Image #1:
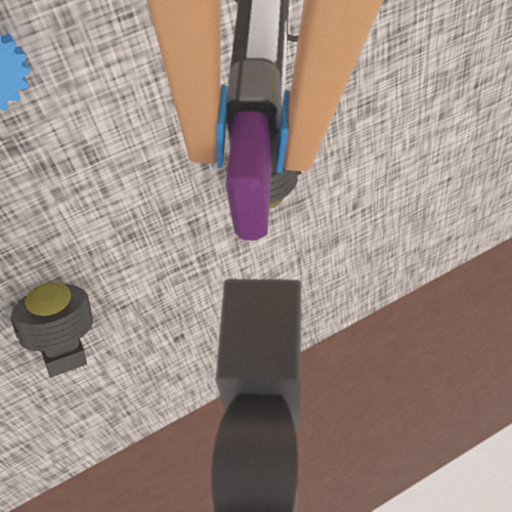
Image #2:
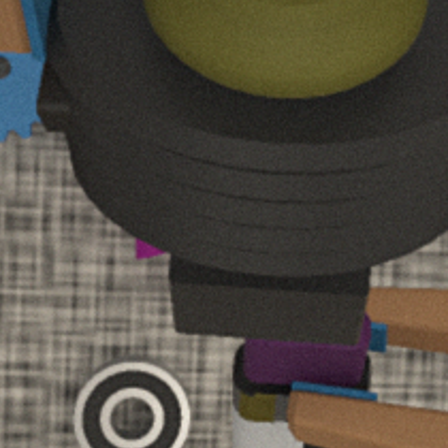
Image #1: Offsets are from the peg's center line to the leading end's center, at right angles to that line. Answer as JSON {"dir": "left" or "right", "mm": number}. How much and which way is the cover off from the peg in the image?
{"dir": "right", "mm": 5.8}

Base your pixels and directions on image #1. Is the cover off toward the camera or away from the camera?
away from the camera
